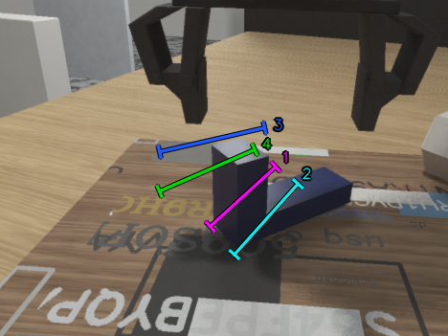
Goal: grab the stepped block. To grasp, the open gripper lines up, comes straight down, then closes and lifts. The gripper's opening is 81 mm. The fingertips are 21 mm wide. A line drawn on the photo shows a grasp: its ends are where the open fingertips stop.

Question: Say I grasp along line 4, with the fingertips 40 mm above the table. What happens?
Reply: It's held firmly, and lifts cleanly.
